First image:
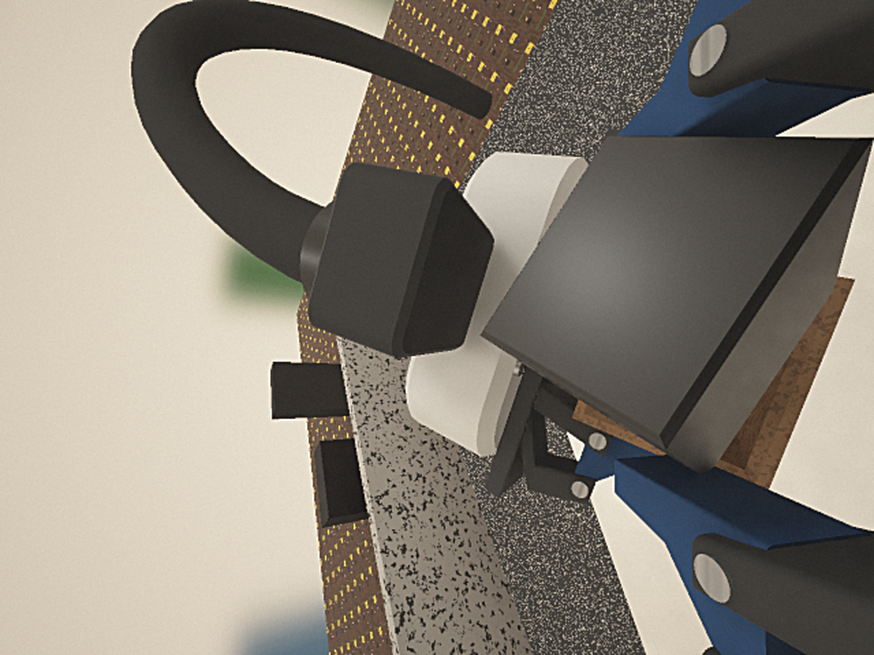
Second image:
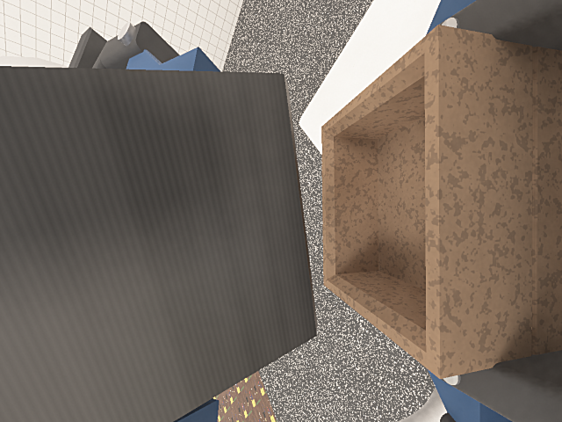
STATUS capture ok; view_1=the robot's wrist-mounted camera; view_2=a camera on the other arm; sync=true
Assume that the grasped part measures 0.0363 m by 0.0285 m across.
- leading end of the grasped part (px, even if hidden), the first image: [677, 349]
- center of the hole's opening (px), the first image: [692, 358]
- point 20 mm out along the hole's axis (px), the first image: [699, 356]
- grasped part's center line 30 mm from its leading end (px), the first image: [638, 275]
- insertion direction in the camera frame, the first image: [0.53, 0.10, 0.85]
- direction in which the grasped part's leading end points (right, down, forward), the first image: [0.63, 0.37, 0.69]
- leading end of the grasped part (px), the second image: [264, 207]
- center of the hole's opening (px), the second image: [358, 205]
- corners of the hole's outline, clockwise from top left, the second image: [327, 136], [414, 74], [415, 332], [329, 274]
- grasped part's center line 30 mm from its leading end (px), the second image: [59, 260]
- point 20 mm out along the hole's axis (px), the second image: [270, 207]
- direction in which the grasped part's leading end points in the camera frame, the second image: [0.86, -0.24, 0.44]
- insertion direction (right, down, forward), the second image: [0.98, -0.02, 0.22]
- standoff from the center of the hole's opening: 0.022 m
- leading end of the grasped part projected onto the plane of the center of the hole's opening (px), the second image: [368, 205]
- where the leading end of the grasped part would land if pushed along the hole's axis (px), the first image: [674, 353]
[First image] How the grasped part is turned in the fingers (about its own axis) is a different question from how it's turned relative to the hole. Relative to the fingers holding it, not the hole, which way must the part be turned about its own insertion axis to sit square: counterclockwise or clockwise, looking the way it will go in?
Counterclockwise
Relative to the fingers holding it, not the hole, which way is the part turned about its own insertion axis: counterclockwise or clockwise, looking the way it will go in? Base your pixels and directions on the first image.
Clockwise
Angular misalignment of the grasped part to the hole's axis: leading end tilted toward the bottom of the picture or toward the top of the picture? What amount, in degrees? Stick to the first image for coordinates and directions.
down, 17 degrees
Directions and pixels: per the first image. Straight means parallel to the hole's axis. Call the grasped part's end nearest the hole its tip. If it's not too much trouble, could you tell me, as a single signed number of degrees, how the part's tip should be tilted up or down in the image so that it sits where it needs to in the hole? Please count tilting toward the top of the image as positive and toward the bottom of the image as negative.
+17°
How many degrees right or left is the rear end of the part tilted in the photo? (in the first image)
9° left.
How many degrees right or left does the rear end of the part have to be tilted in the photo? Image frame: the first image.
9° right.
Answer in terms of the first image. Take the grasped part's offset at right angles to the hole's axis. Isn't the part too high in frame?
Yes
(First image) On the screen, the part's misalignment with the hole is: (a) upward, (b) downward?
(a) upward
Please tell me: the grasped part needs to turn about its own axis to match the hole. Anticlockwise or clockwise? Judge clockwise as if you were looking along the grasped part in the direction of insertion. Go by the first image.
anticlockwise
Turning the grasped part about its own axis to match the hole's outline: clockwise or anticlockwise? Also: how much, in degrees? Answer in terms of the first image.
anticlockwise, 10 degrees
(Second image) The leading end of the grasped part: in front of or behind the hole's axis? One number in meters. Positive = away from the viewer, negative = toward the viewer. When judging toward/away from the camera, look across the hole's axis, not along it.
-0.004
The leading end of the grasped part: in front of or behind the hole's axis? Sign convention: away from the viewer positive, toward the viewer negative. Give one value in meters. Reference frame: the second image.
-0.004
